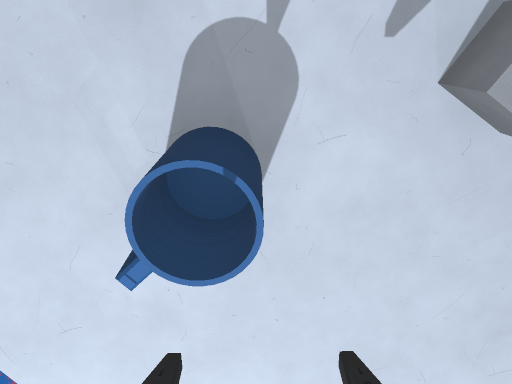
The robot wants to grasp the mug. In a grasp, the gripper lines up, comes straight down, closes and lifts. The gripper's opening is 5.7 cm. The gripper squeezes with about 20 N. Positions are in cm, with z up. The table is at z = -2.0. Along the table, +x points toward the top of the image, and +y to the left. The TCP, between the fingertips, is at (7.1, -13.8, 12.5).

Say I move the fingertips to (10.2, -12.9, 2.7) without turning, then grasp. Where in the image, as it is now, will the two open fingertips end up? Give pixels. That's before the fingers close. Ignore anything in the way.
(193, 188) and (292, 187)

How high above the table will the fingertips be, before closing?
4.7 cm

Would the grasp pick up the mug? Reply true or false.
true
